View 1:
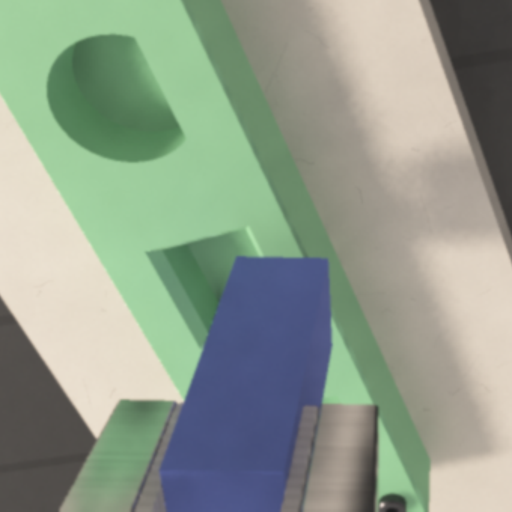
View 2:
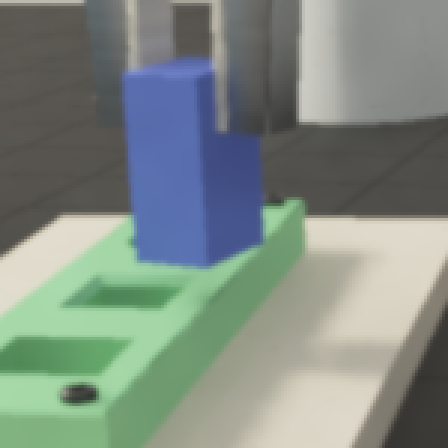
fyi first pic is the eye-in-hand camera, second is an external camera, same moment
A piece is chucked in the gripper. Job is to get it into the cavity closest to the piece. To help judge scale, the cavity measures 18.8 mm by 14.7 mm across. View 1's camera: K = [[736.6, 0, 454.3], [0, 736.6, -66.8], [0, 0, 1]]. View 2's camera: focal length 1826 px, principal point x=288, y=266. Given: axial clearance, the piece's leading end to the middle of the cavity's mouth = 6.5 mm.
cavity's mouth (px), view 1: x=223, y=289
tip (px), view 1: x=285, y=301
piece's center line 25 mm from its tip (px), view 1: x=242, y=469
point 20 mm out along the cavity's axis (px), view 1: x=181, y=404
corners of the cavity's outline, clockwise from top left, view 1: x=158, y=257, x=242, y=235, x=286, y=321, x=205, y=340
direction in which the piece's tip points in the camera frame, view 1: [0.00, -0.36, 0.93]
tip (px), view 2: x=201, y=252
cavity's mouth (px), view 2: x=128, y=290
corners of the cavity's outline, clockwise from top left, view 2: x=69, y=304, x=103, y=275, x=185, y=277, x=156, y=306
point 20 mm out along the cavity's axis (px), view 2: x=121, y=173
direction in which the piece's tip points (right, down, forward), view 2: [0.05, 0.97, 0.25]
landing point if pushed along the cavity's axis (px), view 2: x=203, y=290
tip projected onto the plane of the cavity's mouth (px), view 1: x=294, y=269
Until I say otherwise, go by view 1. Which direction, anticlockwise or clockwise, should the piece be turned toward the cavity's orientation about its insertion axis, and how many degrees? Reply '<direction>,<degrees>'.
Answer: anticlockwise,18
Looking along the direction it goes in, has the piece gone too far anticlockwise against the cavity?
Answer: No
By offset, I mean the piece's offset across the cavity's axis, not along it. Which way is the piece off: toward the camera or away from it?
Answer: Toward the camera, 7.9 mm.
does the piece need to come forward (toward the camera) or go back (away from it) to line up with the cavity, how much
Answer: back, 7.9 mm
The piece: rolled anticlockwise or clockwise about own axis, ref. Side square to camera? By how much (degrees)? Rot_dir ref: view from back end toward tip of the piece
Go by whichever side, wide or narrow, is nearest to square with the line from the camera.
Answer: anticlockwise, 14 degrees
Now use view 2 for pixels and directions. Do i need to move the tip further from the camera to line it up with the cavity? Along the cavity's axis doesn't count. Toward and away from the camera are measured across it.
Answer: yes
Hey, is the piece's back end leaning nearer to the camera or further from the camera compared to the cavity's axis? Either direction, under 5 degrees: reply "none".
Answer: none
